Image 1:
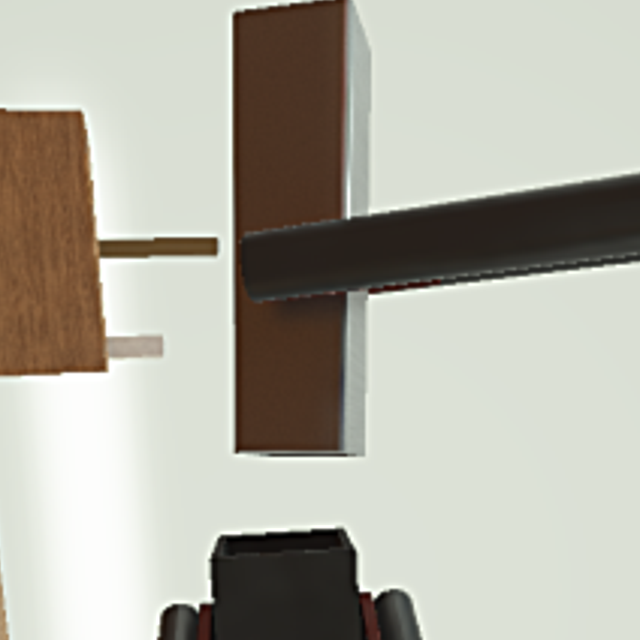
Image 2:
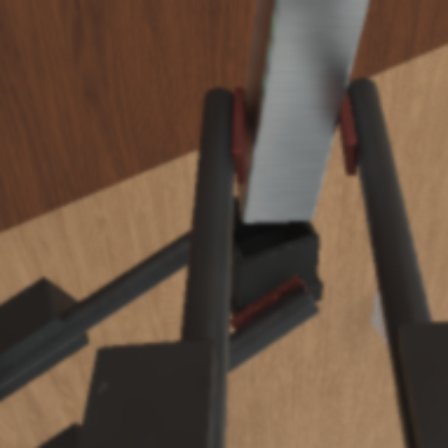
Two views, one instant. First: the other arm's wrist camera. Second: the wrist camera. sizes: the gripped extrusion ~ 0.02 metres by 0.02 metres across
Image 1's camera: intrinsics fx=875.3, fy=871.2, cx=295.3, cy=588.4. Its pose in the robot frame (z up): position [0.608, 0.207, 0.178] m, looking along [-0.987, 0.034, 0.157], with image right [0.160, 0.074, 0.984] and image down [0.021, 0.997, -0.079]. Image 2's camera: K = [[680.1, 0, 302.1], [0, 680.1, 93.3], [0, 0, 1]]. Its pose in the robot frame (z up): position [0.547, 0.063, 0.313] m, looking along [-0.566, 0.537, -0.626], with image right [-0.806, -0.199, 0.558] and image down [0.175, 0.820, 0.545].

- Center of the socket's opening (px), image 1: [282, 541]
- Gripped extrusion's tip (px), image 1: [301, 454]
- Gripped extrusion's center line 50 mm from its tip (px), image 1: [303, 163]
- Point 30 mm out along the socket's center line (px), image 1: [270, 373]
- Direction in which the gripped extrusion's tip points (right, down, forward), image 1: [-0.01, 0.99, 0.12]
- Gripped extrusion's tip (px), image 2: [273, 192]
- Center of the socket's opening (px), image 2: [263, 219]
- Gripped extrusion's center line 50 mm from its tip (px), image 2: [301, 47]
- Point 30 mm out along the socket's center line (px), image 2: [263, 145]
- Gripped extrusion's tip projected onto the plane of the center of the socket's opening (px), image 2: [273, 229]
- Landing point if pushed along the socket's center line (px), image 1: [306, 539]
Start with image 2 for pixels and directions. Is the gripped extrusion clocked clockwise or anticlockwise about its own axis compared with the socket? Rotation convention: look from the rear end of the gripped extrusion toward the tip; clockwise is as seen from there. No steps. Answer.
Clockwise
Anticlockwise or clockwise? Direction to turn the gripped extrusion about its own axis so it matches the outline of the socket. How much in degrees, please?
Anticlockwise, 16 degrees
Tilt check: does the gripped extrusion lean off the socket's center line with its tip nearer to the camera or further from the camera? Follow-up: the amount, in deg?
Further, 1 degree
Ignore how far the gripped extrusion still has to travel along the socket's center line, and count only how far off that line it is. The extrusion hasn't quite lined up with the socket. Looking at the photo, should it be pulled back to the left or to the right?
It should be pulled back to the left.
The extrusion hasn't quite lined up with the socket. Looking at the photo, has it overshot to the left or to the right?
It has overshot to the right.
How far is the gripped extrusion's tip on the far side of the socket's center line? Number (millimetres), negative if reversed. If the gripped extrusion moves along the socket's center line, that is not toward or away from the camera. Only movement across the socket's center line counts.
-3.8
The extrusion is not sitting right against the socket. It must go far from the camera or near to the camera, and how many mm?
Far from the camera, by 3.8 mm.
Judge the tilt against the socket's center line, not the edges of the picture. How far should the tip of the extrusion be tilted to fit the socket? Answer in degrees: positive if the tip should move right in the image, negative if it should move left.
+7°
